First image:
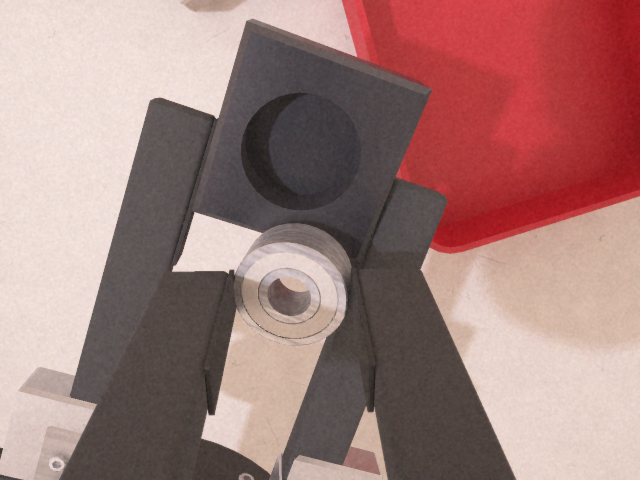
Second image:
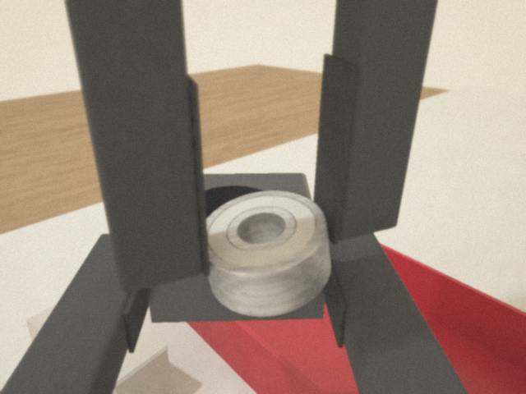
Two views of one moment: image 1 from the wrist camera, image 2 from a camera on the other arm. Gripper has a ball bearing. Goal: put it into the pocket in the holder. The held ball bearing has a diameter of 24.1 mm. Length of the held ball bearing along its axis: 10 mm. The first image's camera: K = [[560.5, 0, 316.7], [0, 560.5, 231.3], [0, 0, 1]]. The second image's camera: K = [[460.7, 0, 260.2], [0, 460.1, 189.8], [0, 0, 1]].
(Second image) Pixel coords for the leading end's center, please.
[269, 267]
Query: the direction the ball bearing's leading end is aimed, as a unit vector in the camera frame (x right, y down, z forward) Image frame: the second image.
[0.16, 0.81, 0.56]
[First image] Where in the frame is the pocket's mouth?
[301, 153]
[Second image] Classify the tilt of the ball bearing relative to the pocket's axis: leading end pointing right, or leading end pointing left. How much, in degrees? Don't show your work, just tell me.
right, 9.5°
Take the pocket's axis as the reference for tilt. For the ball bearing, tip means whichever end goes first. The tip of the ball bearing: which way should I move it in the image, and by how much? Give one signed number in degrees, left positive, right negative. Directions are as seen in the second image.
9.5°
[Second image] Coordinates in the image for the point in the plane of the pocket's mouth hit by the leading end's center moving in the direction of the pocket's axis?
[269, 277]
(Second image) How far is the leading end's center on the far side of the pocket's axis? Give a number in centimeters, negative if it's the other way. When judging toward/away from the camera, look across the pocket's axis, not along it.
-2.52
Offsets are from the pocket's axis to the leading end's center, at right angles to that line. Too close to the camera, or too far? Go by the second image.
Too close.
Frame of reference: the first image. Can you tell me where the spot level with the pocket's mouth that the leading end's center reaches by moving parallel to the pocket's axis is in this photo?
[298, 269]
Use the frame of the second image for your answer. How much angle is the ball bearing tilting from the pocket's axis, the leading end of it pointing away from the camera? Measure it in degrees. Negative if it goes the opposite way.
+4.3
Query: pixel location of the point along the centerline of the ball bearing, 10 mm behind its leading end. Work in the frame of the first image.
[289, 295]
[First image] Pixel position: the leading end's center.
[298, 273]
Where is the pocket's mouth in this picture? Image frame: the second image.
[231, 210]
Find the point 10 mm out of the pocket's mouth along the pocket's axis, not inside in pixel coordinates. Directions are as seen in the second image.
[230, 174]
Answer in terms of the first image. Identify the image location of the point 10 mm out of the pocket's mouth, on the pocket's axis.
[301, 167]
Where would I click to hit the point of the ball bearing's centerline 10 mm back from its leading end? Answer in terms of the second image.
[261, 229]
